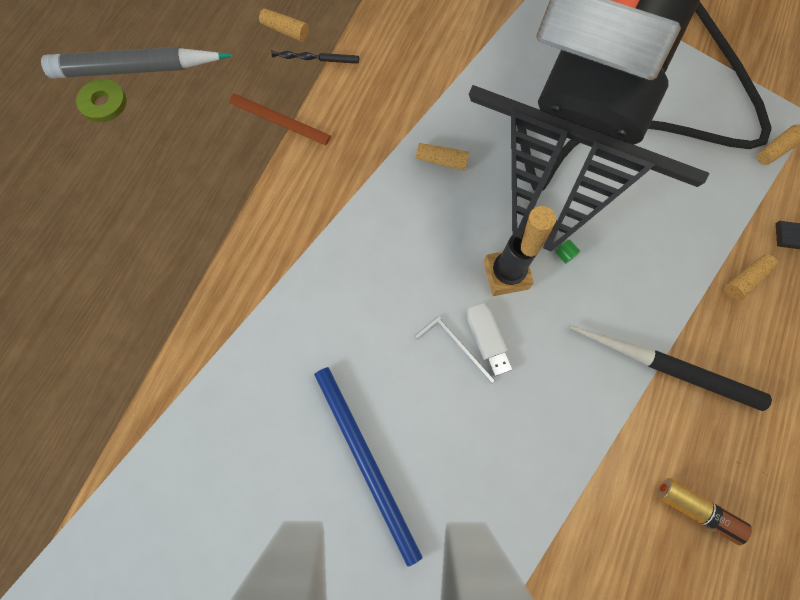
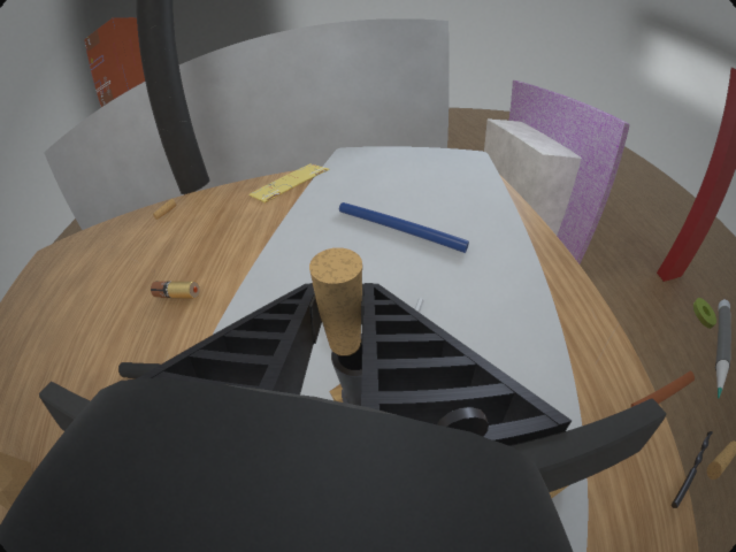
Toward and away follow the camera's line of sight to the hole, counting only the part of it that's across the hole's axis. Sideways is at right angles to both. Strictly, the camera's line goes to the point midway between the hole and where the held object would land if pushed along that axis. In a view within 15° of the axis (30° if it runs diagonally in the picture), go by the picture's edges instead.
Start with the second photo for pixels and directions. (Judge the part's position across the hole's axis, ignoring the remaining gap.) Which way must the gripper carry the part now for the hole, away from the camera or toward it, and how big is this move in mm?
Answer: Toward the camera, 3.1 mm.
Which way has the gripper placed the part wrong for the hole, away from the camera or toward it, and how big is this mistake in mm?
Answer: Away from the camera, 3.1 mm.
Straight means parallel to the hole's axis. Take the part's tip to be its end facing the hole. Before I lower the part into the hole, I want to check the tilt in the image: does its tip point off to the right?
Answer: No
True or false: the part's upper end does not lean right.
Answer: false
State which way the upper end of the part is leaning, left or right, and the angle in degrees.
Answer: Right, 4 degrees
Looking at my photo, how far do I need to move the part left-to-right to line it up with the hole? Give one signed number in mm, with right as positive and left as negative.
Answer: +3.1 mm
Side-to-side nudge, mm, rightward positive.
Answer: 3.1 mm
